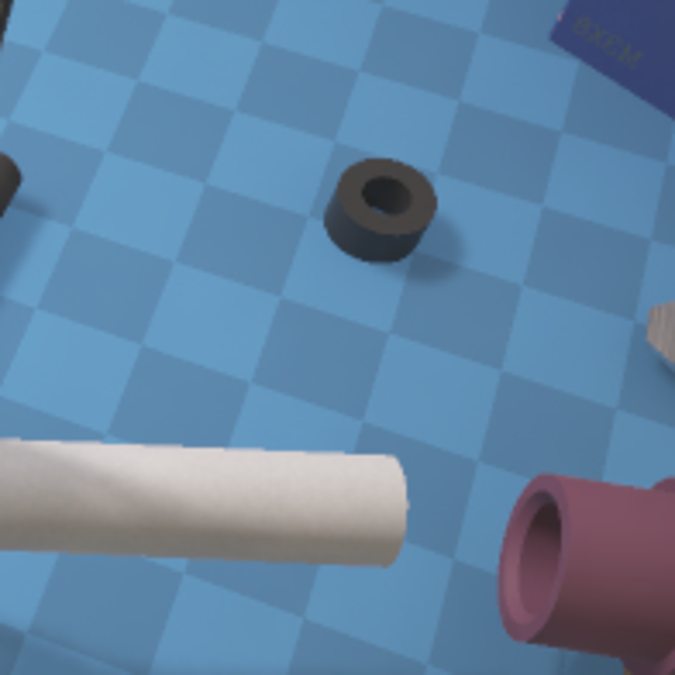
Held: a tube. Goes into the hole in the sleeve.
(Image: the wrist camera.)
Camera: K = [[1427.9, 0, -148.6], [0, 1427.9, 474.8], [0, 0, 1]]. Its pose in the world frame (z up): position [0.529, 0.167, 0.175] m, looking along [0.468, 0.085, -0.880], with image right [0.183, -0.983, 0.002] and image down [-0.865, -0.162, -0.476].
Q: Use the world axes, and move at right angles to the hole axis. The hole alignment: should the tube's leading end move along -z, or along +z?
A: -z
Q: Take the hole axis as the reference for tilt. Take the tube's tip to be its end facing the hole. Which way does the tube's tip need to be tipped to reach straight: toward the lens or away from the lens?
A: Toward the lens, by 4.0°.
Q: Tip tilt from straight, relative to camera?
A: 4.0° away from the camera.
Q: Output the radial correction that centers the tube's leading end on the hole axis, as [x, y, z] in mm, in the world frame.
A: [1.6, 0.0, -7.8]
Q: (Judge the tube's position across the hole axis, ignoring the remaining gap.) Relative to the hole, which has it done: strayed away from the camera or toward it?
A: toward
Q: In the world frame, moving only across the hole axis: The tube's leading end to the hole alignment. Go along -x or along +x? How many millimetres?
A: 2 mm +x
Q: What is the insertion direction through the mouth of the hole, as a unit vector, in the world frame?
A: [0.00, -1.00, 0.00]
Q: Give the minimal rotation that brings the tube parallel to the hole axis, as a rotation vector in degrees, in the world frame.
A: [0, 0, -8]
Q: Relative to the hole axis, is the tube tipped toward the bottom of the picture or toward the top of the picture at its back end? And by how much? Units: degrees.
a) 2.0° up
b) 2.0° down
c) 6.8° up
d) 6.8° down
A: d
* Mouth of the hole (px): (531, 557)
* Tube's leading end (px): (386, 511)
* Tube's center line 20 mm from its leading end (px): (208, 503)
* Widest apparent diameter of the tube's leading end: 111 px
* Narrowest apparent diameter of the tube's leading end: 40 px
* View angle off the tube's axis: 70.5°
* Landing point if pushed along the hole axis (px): (561, 539)
